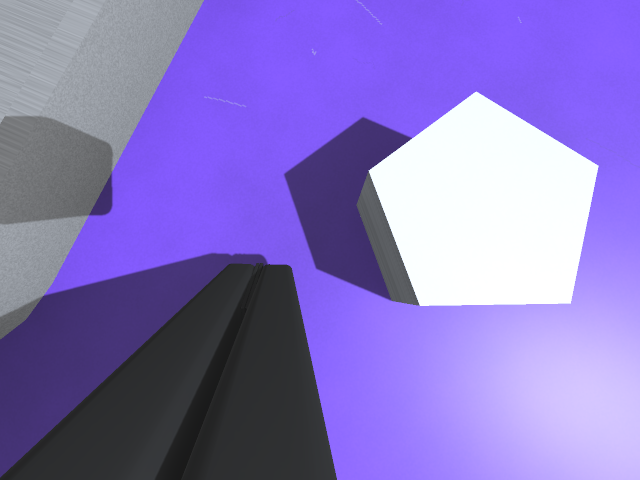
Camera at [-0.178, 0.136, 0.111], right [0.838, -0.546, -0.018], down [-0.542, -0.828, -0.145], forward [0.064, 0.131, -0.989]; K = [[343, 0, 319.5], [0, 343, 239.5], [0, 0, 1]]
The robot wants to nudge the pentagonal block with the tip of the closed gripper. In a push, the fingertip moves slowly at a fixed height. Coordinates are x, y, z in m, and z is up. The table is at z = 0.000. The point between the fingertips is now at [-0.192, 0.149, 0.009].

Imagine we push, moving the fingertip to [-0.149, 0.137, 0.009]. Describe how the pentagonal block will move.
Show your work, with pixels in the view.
The push goes from [261, 279] to [405, 236].
In the view, it goes mostly right.
The center of mass is at [458, 219]. Projected to the push's height, it's at [449, 223].
The push's line passes through the center of mass.
Pushing right, through the center of mass, slides it with almost no turn.
Answer: It slides along with almost no turn.
